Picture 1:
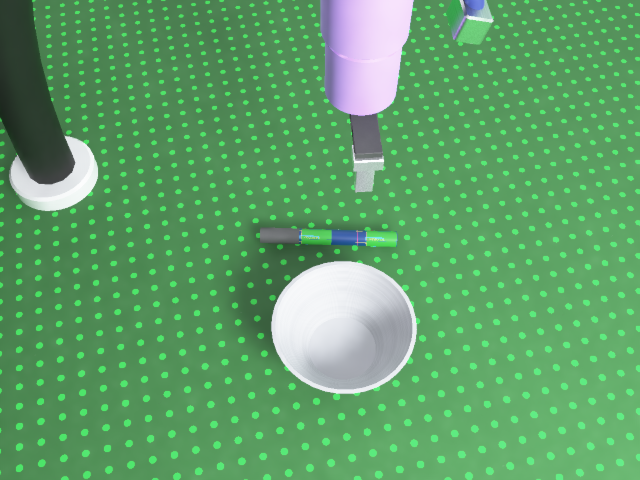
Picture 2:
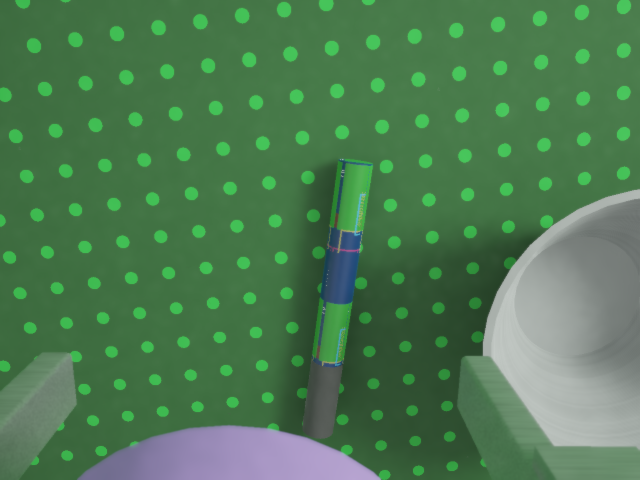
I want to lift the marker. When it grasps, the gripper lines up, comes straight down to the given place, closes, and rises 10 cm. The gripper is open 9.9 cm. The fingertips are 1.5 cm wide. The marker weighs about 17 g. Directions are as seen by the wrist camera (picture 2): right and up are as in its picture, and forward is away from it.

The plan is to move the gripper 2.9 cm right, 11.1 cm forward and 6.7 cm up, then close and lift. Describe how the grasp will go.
It's held firmly, and lifts cleanly.

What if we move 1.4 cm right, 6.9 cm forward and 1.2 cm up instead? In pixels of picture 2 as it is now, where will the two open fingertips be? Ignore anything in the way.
(194, 301) and (449, 304)

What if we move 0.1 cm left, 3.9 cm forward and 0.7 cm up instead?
(126, 326) and (424, 329)

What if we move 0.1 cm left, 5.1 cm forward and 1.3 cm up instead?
(139, 302) and (419, 305)

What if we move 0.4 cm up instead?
(77, 360) and (457, 363)

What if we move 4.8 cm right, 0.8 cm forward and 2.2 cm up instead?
(266, 289) and (622, 292)
